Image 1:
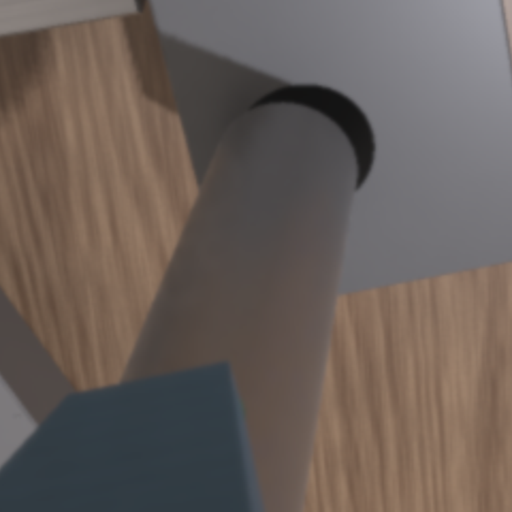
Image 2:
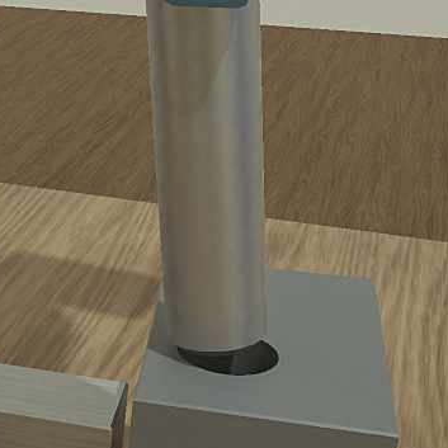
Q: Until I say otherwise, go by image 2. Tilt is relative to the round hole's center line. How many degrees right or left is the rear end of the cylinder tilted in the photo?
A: 9° left.
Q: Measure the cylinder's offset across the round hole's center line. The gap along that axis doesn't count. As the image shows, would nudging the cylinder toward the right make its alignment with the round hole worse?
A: No
